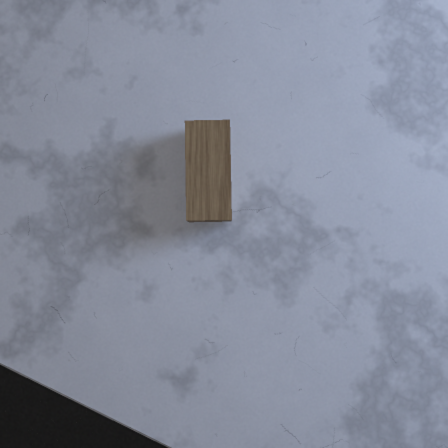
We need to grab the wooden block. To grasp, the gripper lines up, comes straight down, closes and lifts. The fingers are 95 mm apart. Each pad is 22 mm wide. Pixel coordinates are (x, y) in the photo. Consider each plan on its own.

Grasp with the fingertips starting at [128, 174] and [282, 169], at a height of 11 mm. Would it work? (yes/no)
yes

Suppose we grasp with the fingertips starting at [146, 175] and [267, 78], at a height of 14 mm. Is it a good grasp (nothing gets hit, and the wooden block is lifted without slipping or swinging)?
No.

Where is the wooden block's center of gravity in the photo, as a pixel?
[208, 172]

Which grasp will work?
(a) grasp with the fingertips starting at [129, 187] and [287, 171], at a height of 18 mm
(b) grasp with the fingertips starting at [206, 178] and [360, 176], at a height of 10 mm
(a)

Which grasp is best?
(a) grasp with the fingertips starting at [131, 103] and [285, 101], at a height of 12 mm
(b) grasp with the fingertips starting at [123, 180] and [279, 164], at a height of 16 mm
(b)

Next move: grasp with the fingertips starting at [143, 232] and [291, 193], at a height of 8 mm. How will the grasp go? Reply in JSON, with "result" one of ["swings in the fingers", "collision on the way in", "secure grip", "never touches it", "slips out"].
{"result": "secure grip"}

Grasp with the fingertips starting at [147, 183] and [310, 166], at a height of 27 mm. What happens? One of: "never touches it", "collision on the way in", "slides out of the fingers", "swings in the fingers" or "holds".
never touches it

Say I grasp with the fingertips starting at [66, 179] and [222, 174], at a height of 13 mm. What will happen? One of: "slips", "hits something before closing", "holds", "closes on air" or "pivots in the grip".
hits something before closing

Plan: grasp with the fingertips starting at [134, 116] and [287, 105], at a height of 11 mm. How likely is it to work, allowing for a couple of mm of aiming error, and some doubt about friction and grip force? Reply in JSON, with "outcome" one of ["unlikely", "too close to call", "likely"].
{"outcome": "too close to call"}
